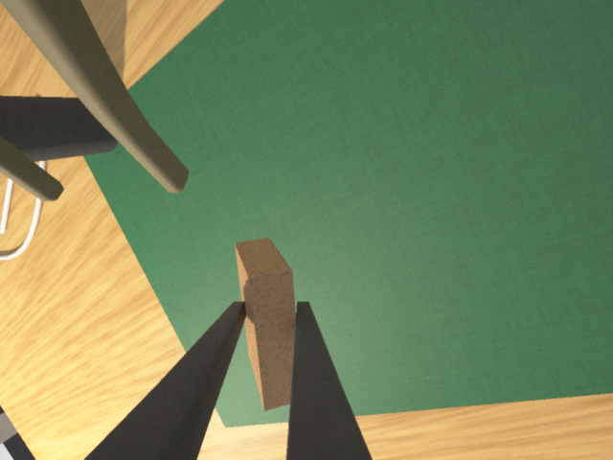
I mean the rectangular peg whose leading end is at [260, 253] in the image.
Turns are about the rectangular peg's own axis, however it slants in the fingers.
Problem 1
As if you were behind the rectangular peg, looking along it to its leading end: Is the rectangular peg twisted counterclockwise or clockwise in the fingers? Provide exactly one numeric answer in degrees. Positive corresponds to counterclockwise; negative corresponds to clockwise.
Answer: -18

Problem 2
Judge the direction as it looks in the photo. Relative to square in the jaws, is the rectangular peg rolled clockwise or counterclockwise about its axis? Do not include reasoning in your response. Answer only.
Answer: counterclockwise

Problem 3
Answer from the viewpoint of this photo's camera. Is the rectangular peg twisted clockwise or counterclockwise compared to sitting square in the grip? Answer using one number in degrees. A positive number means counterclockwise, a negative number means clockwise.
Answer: 18
